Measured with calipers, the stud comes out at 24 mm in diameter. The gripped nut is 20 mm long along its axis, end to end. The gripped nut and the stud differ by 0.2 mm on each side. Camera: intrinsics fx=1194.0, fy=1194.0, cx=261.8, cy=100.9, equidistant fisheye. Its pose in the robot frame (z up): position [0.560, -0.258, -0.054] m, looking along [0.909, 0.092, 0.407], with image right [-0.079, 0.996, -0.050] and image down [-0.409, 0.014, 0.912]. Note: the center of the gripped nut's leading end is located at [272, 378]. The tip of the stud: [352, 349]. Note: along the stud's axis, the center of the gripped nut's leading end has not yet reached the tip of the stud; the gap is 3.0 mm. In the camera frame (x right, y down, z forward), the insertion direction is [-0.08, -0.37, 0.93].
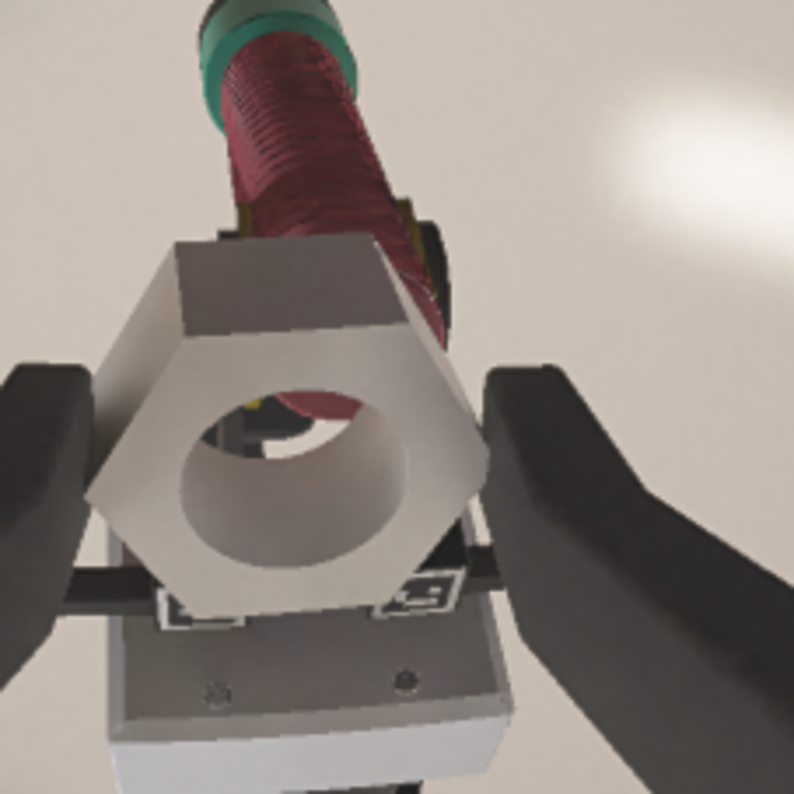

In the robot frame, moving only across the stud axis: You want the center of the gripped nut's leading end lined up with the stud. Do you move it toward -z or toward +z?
-z
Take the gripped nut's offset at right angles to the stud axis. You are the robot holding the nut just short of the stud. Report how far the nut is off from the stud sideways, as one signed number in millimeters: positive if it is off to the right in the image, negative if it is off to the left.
-10.2 mm
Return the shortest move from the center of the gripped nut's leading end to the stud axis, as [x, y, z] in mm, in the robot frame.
[0.1, 10.0, -2.1]
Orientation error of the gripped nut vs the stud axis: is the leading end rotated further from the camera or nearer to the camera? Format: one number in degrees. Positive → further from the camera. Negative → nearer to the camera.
0
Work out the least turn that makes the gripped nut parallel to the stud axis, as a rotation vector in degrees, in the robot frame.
[0, 1, 2]
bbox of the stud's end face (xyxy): [264, 272, 439, 420]
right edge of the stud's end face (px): [439, 330]
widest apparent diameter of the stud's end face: 178 px
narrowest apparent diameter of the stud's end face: 145 px
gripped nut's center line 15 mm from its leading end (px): [288, 454]
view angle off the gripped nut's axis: 35 degrees
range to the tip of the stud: 14.6 cm
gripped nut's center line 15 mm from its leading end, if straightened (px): [284, 455]
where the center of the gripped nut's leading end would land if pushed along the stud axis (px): [269, 364]
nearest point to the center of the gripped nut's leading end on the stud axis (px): [356, 363]
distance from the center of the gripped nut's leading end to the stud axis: 10.2 mm
